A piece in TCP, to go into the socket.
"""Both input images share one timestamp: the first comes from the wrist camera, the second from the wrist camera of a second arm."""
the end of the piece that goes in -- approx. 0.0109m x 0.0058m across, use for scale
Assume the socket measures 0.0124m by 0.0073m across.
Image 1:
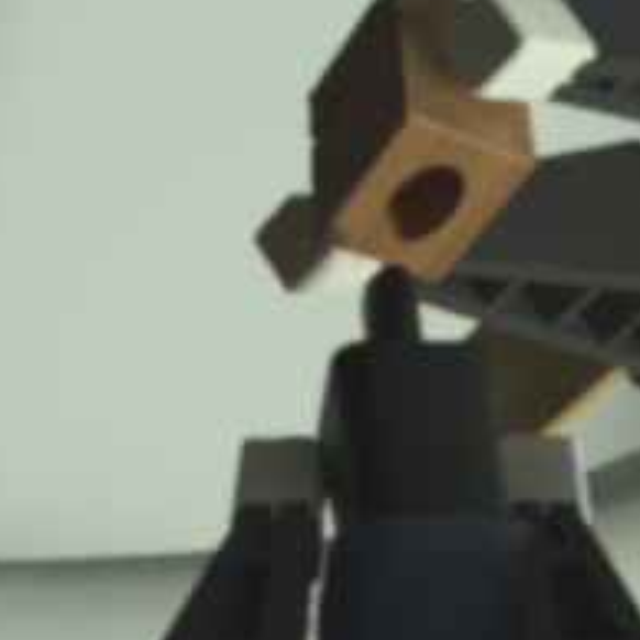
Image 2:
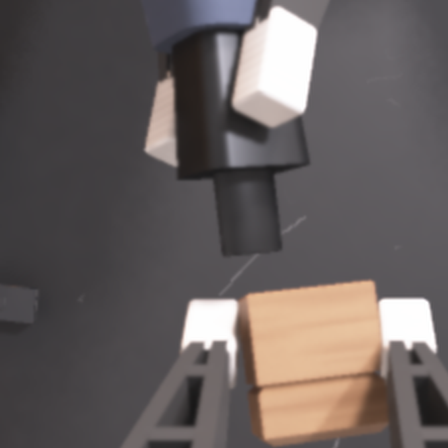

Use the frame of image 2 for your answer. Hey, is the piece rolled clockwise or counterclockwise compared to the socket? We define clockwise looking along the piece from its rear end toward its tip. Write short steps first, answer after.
Across its tip, its midline runs from (225, 256) to (279, 251)
Matched to the socket, that would run from (221, 256) to (283, 250)
So it's rolled about 21° counterclockwise
So: Counterclockwise
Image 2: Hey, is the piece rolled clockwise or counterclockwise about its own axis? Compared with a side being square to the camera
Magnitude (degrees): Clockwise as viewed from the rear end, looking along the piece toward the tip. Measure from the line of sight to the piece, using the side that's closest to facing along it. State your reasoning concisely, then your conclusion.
Across its tip, its midline runs from (225, 256) to (279, 251)
Square to the camera, that would run from (221, 257) to (283, 250)
So it's rolled about 29° counterclockwise
So: Counterclockwise, 29°
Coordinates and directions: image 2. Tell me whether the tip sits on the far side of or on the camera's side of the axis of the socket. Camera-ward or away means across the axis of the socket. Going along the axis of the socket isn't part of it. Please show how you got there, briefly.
Image 2: tip at (252, 253), socket at (302, 290)
Image 1: tip at (388, 296), socket at (423, 204)
Let g be the gap along the axis, d the offset away from image 2's camera, and s the offset to the right in image 2
s ≈ -7.4 mm
In image 2 it looks 6.9 mm out along the axis: 1.0 g - 0.05 d = 6.9
In image 1 it looks -4.5 mm across the axis (right is positive): -0.74 d + 0.68 s = -4.5
Solving: g = 6.9 mm, d = -0.7 mm
So: Camera's side
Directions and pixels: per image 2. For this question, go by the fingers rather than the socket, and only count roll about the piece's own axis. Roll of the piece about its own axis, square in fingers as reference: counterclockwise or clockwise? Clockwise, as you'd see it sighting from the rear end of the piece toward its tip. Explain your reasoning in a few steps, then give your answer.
Across its tip, its midline runs from (225, 256) to (279, 251)
Square in the fingers, that would run from (227, 255) to (276, 251)
So it's rolled about 9° clockwise
So: Clockwise
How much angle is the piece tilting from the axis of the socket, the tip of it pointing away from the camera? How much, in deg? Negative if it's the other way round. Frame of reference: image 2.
3
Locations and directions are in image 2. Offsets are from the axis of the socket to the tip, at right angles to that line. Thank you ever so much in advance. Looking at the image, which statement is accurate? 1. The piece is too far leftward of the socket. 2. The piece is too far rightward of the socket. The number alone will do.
1
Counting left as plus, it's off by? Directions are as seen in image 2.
7.4 mm
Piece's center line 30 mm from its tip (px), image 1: (420, 538)
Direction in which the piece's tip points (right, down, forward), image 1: [-0.12, -0.84, 0.53]
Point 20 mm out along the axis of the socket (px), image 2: (288, 168)
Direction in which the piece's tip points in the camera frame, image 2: [0.11, 0.99, 0.07]
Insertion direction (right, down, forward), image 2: [0.12, 0.99, 0.01]
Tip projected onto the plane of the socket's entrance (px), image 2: (257, 295)
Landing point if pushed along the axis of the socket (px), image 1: (384, 247)
